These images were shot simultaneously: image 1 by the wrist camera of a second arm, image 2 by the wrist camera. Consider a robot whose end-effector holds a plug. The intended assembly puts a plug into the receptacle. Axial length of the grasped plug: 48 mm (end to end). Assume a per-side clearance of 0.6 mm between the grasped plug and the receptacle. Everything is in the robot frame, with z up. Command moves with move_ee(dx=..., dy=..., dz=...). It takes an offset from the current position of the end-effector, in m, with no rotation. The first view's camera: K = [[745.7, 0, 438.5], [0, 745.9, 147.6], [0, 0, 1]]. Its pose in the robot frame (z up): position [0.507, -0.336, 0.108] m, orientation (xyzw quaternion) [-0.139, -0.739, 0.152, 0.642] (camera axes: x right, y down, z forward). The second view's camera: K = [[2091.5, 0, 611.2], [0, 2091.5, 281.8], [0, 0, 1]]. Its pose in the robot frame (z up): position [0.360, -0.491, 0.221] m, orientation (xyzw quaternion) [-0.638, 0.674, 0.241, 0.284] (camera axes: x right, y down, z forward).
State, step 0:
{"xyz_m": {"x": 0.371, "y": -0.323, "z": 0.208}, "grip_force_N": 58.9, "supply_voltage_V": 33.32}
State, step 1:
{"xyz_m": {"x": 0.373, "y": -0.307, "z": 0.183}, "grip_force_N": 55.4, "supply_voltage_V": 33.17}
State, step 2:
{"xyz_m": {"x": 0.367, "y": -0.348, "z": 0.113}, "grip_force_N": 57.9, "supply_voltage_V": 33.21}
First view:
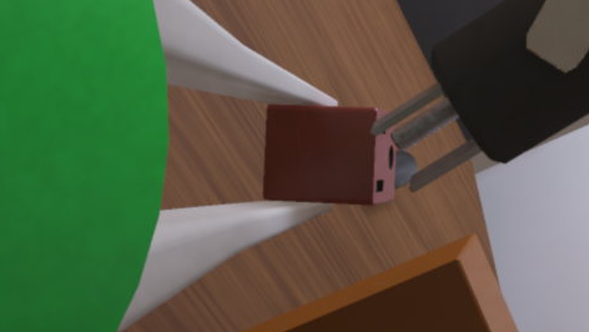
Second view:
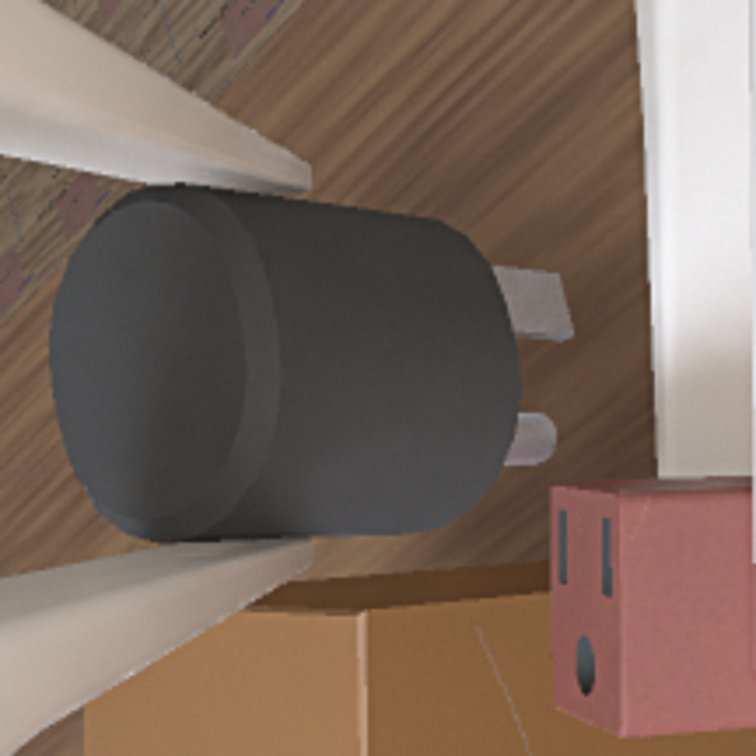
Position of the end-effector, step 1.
{"x": 0.373, "y": -0.307, "z": 0.183}

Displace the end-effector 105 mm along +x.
move_ee(dx=0.105, dy=0.000, dz=0.000)
